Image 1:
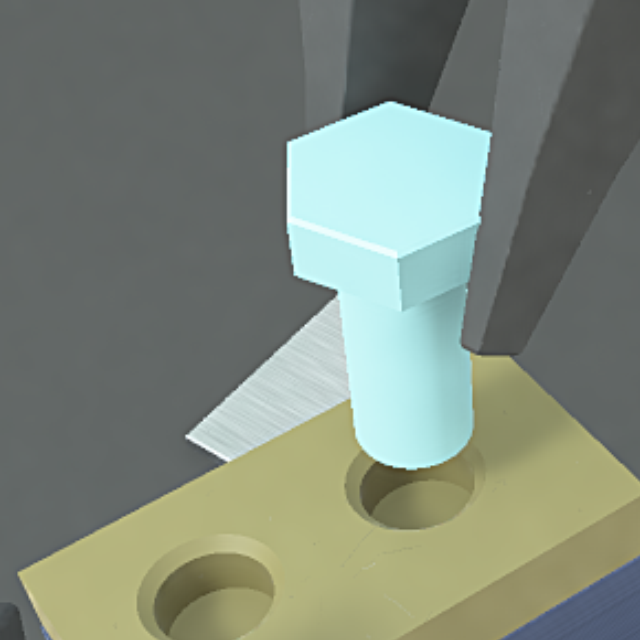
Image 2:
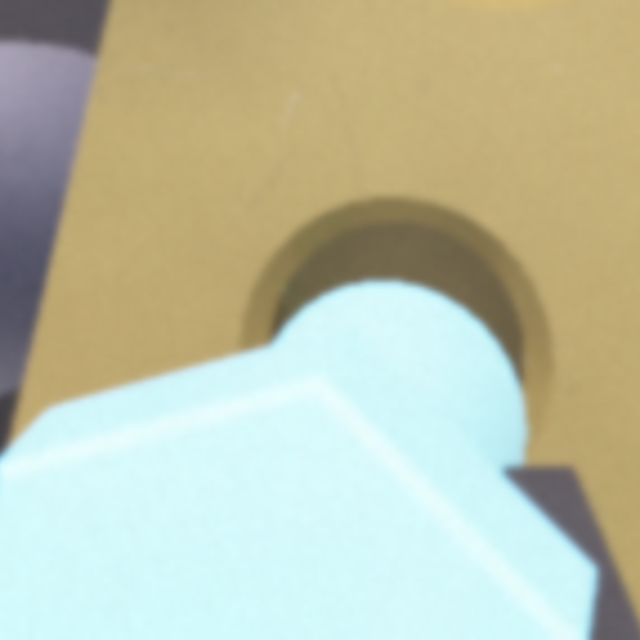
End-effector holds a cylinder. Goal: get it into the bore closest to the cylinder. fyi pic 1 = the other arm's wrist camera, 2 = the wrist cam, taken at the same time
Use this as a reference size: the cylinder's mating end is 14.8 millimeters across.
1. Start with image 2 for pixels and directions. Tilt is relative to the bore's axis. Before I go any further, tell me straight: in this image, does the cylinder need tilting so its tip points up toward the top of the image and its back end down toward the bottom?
No
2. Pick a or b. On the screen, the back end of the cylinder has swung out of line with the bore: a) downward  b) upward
a
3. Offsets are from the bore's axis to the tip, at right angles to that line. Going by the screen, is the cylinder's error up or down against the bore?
The error is down on the screen.
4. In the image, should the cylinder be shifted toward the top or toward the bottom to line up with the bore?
Toward the top
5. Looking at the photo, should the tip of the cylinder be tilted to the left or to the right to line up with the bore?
To the left.
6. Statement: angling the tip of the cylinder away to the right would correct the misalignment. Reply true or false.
false
